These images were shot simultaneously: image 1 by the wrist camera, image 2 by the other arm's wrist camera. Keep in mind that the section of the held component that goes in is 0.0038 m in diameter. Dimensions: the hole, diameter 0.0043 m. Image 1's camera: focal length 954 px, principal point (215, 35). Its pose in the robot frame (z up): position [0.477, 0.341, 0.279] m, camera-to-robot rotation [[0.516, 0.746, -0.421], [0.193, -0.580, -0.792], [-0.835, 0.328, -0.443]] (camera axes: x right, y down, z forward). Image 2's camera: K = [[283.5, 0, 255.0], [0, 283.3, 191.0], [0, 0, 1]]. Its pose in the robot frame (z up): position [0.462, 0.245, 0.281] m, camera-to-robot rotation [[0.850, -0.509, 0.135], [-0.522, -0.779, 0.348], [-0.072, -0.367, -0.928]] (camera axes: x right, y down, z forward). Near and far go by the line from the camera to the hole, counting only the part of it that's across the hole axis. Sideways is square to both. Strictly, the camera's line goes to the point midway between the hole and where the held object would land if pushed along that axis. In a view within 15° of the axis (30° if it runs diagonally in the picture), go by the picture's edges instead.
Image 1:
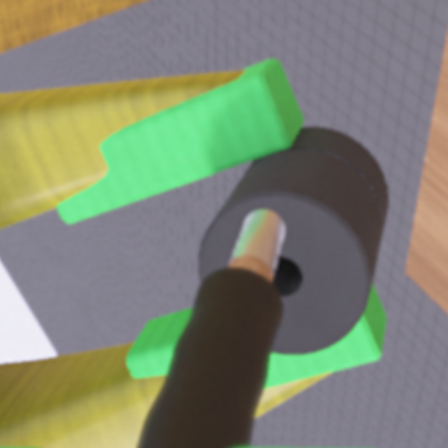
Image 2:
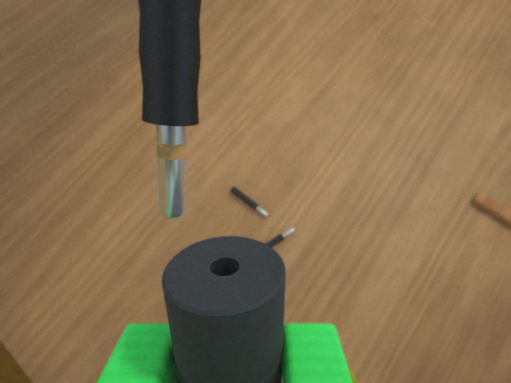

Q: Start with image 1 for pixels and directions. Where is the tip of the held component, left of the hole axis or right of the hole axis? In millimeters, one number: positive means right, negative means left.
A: -3.4

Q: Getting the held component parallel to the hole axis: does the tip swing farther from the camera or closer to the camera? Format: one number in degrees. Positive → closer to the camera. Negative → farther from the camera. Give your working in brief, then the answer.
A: If it were straight, the held component would be seen about 25° from end-on
It's seen about 30° from end-on
Its tail end leans 30 - 25 = 5° farther from the camera, so its tip points closer to the camera
So: -5

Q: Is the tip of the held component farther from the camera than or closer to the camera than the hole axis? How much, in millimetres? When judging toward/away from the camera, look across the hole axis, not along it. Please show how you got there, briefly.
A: Image 1: tip at (265, 225), hole at (281, 276)
Image 2: tip at (172, 212), hole at (224, 266)
Let g be the gap along the axis, d the offset away from image 1's camera, and s the offset to the right in image 1
s ≈ -3.4 mm
In image 1 it looks -3.5 mm out along the axis: 0.46 g + 0.89 d + 0.03 s = -3.5
In image 2 it looks 8.2 mm out along the axis: 0.8 g - 0.49 d + 0.35 s = 8.2
Solving: g = 7.1 mm, d = -7.5 mm
So: Closer, 7.5 mm

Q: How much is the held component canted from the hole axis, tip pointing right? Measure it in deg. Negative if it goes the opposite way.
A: -5
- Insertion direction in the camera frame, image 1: [0.25, -0.19, 0.95]
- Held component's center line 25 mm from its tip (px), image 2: (170, 15)
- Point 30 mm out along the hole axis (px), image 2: (210, 30)
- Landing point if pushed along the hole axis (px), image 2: (177, 254)
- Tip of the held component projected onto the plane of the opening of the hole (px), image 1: (280, 197)

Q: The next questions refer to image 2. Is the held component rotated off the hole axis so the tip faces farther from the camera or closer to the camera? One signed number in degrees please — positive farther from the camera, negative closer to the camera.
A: 2
